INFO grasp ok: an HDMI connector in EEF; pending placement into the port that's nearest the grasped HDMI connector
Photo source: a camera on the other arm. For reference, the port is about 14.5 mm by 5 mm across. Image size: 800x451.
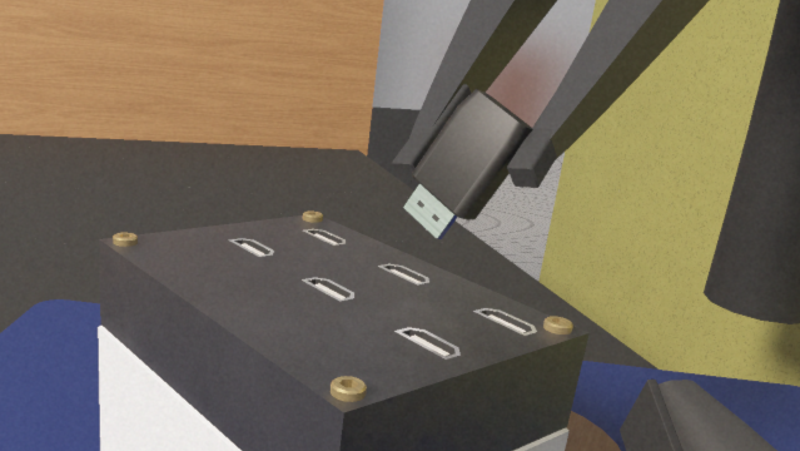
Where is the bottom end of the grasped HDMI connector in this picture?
(423, 223)
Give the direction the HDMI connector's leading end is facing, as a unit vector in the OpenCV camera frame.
[-0.52, 0.75, 0.40]
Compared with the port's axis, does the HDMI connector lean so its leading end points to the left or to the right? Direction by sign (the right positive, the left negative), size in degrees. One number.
-27
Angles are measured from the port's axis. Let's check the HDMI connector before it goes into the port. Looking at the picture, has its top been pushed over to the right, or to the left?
Right
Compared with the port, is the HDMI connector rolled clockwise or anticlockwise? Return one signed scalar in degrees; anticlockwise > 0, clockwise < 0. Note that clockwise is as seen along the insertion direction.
9
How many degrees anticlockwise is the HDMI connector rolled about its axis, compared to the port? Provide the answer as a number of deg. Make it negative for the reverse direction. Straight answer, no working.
9
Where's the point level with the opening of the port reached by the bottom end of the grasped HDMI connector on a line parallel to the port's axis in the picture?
(416, 273)
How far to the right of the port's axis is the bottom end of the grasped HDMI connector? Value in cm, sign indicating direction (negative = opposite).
0.29
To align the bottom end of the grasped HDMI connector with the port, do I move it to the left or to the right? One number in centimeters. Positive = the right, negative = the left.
-0.29
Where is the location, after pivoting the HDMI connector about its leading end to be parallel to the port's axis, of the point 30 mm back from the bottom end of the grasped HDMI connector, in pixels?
(438, 114)
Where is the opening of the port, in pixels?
(406, 273)
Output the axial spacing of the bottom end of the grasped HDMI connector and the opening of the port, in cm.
1.46 cm
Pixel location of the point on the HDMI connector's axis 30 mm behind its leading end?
(488, 133)
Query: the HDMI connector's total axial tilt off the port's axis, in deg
27°
